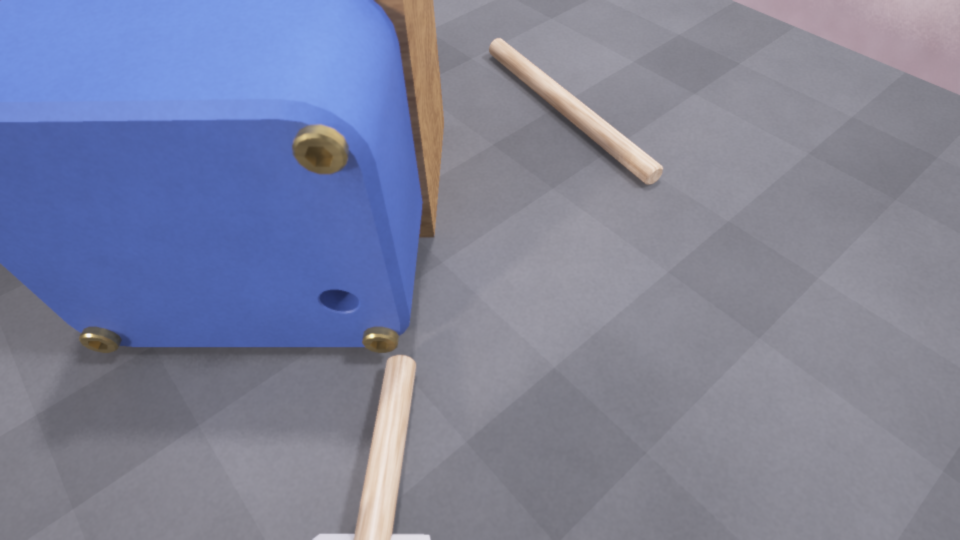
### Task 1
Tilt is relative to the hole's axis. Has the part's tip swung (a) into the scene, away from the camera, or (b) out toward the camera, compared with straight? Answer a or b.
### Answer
a
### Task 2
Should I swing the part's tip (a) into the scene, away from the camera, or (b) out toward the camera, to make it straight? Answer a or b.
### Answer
b
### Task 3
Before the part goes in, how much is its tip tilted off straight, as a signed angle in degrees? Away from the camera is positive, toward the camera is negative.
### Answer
+5°
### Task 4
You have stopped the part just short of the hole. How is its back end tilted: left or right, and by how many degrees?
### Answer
Left, 3°
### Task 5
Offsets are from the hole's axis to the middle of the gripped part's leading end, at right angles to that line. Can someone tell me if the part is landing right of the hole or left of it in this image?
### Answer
It's landing right of it.
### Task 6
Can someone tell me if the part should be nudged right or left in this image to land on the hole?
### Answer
It should be nudged left.
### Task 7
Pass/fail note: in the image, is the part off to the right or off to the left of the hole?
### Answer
Off to the right
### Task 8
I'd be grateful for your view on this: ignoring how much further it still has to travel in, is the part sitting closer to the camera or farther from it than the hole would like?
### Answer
farther
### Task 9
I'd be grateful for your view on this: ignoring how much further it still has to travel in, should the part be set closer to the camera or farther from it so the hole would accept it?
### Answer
closer
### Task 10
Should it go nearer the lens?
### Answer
Yes
